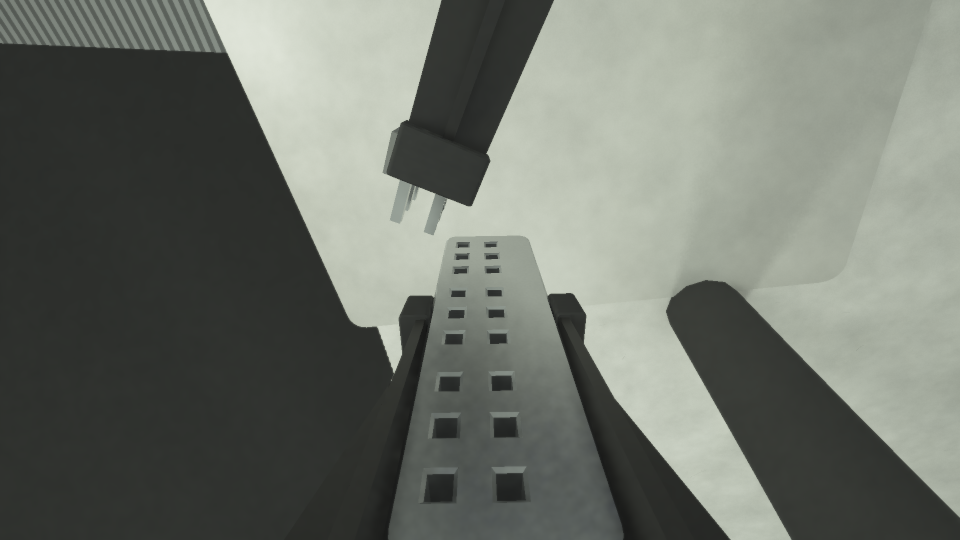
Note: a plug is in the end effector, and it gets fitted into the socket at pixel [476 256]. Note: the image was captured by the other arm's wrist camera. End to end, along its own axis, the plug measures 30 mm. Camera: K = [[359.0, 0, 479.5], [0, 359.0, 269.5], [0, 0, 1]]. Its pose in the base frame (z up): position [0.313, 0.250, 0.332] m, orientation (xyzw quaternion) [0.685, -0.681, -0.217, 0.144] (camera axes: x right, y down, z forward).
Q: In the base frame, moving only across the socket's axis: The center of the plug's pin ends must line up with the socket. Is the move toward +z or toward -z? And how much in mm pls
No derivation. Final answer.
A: -z, 3 mm
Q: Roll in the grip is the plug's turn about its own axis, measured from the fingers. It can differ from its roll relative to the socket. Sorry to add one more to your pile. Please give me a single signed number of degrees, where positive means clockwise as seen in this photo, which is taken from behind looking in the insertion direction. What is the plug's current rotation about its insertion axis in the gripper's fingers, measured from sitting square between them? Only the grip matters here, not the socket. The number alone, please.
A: 4
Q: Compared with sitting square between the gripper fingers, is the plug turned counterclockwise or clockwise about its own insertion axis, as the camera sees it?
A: Clockwise
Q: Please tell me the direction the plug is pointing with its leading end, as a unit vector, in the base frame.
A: [-0.93, 0.36, 0.01]
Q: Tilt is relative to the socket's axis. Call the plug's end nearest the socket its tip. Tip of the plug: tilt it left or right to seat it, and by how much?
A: Right by 20°
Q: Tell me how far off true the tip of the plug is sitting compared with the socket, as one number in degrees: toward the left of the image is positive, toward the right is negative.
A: 20°
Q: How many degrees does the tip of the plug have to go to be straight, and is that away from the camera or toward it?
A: 7°, toward the camera
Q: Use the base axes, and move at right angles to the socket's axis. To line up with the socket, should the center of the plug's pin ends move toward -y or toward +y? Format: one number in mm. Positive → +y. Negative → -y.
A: -21
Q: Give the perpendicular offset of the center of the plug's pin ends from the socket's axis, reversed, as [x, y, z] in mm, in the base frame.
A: [-0.1, -20.9, -2.7]
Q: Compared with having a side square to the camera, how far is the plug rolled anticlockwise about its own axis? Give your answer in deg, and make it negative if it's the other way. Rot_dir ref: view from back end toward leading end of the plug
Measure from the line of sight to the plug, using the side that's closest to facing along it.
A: -5
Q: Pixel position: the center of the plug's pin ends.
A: [419, 213]
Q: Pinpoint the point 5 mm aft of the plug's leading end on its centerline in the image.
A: [423, 201]
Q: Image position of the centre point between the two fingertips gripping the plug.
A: [436, 171]
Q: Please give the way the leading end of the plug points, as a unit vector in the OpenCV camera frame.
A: [-0.34, 0.80, 0.49]
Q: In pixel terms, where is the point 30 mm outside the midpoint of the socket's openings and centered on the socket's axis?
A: [475, 180]
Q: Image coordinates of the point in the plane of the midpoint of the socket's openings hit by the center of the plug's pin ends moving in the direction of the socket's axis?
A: [423, 257]
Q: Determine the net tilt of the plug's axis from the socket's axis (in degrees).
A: 21°
